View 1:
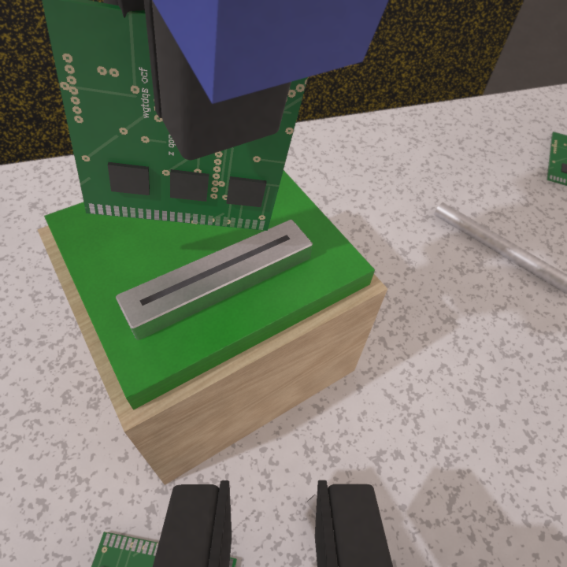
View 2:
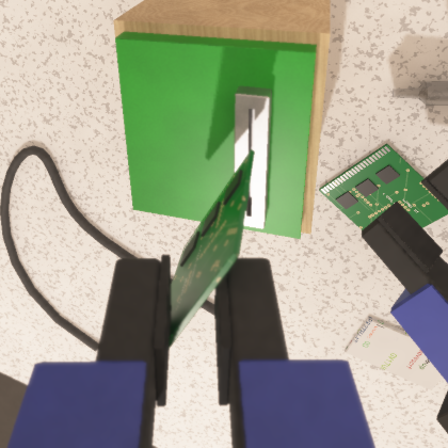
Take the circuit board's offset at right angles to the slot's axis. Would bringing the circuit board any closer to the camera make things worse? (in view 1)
No
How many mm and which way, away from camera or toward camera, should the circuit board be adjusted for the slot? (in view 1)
6.5 mm toward the camera.
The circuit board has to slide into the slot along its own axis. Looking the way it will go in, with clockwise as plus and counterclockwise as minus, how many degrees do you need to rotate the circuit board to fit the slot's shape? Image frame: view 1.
-29.1°
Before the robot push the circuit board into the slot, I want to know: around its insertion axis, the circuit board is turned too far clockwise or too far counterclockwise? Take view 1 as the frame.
Too far clockwise
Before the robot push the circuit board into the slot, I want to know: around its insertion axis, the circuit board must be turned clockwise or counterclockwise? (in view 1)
Counterclockwise
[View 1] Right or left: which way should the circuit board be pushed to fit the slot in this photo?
It should be pushed to the right.
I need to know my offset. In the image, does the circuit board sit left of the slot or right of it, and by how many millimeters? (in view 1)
Left of it, 8.6 mm
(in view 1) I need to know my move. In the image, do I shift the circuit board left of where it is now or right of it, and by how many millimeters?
Right of it, 8.6 mm
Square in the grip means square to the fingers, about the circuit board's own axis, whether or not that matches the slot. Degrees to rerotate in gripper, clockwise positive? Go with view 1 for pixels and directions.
-29.0°
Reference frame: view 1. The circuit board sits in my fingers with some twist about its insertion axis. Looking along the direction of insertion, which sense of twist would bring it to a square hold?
Counterclockwise
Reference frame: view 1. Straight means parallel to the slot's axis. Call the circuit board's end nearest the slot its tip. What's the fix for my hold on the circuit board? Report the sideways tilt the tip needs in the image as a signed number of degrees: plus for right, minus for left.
8.8°
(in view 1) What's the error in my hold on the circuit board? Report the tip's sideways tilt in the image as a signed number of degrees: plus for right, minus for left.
-8.8°
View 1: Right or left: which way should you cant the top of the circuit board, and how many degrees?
Left, 8.8 degrees
